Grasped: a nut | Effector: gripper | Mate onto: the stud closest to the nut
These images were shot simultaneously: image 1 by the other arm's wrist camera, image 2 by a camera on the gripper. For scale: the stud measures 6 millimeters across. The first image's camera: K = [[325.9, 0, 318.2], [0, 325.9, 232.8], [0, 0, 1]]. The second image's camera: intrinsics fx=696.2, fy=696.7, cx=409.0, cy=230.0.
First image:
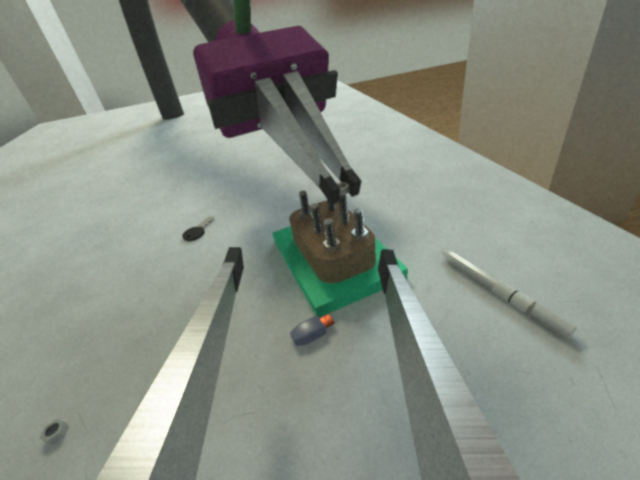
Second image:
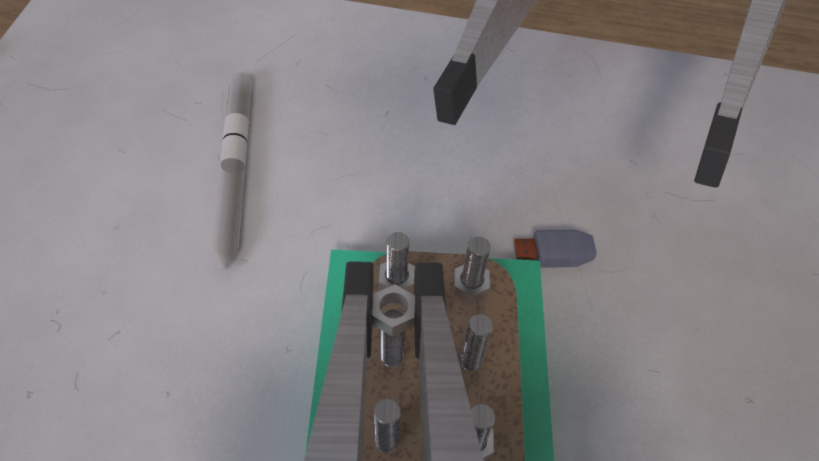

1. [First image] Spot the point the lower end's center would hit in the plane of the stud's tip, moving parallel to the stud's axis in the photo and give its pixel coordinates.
[341, 195]
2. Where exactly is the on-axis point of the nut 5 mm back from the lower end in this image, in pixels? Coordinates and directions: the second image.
[393, 305]
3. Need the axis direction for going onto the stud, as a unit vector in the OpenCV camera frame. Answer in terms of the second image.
[-0.03, 0.56, 0.83]
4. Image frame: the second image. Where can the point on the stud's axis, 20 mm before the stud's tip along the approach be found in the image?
[394, 277]
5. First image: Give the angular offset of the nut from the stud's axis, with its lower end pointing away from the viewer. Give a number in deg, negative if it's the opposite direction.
0
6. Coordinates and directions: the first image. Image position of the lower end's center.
[341, 192]
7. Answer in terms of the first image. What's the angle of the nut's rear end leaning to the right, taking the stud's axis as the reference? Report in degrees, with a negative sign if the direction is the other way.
0
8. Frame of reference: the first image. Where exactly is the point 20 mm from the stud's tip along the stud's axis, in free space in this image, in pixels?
[339, 169]
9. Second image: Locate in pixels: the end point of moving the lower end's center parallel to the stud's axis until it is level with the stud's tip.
[393, 320]
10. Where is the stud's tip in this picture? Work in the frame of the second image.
[393, 319]
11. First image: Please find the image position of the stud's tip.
[342, 196]
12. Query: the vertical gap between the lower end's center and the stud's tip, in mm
2.7 mm
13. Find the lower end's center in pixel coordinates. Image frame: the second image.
[393, 315]
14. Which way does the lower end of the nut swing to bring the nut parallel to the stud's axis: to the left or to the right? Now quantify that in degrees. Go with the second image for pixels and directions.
0°
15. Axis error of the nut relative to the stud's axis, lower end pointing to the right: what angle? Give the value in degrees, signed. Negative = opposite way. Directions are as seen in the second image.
0
